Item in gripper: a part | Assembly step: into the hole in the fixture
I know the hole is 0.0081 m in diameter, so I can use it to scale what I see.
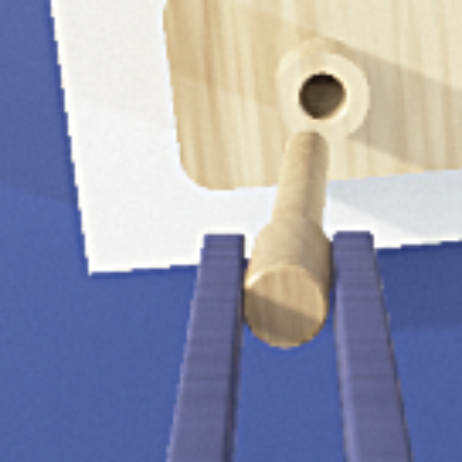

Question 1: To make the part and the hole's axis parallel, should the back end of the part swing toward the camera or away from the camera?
away

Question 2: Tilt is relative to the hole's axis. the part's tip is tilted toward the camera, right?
no

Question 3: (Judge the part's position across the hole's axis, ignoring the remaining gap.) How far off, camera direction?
5 mm too far from the camera.

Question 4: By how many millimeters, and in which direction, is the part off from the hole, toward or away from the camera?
5 mm away from the camera

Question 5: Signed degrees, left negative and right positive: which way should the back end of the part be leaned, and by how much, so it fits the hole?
+3.3°

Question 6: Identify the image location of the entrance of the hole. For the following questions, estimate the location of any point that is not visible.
x=322, y=98

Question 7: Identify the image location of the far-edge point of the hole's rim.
x=324, y=121

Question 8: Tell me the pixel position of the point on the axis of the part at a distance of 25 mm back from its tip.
x=300, y=201

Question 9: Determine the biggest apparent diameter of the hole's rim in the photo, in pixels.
49

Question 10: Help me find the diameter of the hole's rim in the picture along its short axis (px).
46

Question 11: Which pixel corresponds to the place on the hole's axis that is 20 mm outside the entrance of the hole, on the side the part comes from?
x=326, y=133

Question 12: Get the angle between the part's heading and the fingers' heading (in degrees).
3.9

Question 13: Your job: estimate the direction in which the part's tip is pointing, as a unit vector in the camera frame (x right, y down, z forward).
[0.09, -0.20, 0.98]

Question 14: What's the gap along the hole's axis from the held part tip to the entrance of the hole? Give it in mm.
12 mm

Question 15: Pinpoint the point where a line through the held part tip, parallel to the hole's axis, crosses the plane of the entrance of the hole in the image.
x=306, y=130

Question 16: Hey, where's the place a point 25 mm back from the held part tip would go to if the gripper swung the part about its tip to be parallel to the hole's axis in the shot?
x=310, y=207
